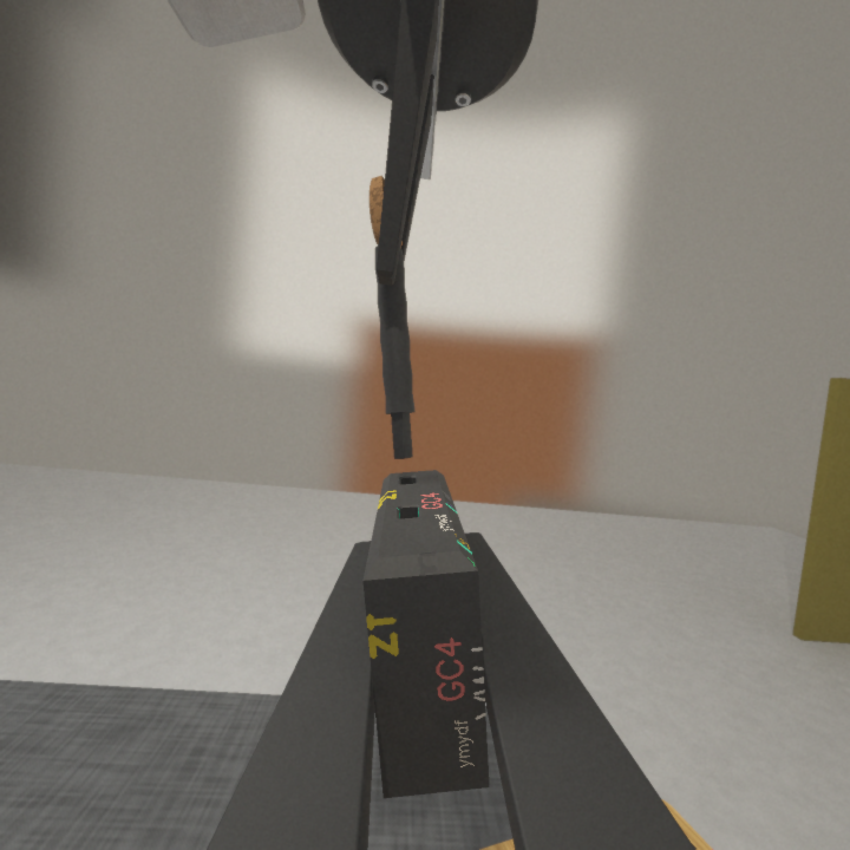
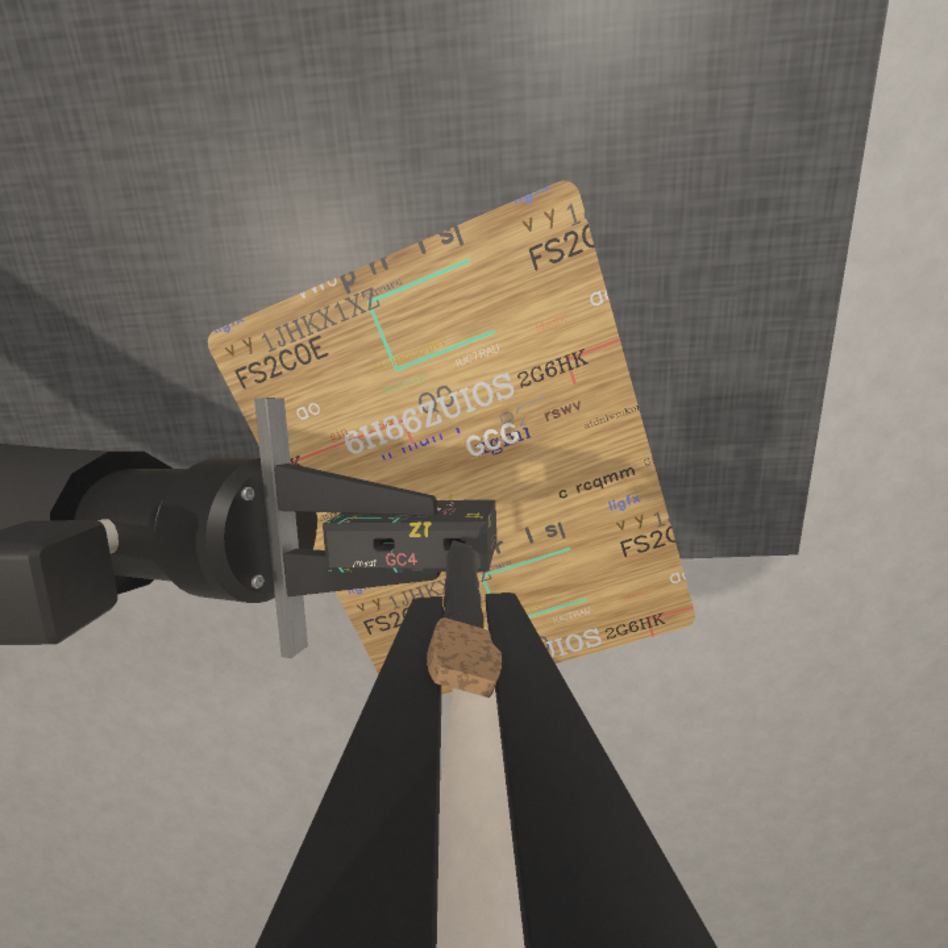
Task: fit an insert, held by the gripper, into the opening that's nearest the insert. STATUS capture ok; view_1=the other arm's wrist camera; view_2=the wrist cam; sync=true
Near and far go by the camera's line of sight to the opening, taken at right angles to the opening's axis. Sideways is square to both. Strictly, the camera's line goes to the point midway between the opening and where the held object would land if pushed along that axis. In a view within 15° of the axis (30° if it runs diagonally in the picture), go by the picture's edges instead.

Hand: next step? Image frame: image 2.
Tilt the insert's tail end 8 deg left and 5 deg to the far side, pivoting on its leading end. Roll it 20 deg counterclockwise, as seen from its tail end. Move the insert 2.1 mm left and 2.1 mm to the far side. Then slide it straight in.

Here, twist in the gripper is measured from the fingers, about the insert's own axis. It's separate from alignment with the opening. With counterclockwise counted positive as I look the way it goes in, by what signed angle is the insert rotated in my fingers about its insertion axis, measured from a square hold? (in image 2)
-20°

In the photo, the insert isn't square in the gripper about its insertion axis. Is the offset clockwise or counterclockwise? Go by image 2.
Clockwise
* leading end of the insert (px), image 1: (403, 458)
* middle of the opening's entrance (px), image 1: (408, 480)
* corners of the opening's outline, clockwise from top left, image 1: (400, 477), (415, 476), (416, 483), (399, 484)
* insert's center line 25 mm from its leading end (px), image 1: (396, 362)
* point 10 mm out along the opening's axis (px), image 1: (405, 441)
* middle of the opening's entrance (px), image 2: (454, 544)
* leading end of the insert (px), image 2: (460, 547)
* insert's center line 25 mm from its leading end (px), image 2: (461, 575)
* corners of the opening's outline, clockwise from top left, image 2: (443, 538), (464, 538), (465, 550), (444, 550)
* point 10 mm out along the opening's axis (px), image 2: (448, 554)
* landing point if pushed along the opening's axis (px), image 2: (462, 542)
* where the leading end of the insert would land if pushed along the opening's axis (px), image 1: (405, 477)

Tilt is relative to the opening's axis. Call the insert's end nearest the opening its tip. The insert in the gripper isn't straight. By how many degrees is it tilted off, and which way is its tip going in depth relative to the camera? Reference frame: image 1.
10°, tip toward the camera
